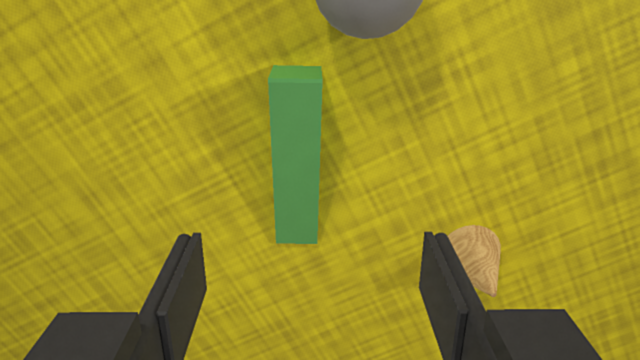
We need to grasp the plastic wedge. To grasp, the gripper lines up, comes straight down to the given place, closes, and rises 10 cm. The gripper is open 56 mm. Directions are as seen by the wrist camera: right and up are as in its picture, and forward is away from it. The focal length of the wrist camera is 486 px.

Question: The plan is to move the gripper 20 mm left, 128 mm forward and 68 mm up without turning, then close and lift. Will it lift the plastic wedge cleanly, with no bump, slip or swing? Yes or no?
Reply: Yes

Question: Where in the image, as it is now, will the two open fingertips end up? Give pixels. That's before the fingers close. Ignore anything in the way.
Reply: [224, 90] and [332, 90]

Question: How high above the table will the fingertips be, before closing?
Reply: 22 mm

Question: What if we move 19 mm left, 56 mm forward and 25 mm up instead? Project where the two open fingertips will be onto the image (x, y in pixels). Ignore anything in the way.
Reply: [190, 170] and [339, 169]

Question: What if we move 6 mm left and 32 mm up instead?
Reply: [183, 135] and [399, 134]

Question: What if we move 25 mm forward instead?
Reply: [224, 247] and [404, 246]

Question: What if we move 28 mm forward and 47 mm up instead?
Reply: [225, 96] and [402, 96]

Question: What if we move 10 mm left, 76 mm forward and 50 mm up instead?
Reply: [224, 108] and [359, 108]

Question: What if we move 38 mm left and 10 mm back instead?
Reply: [35, 267] and [270, 266]
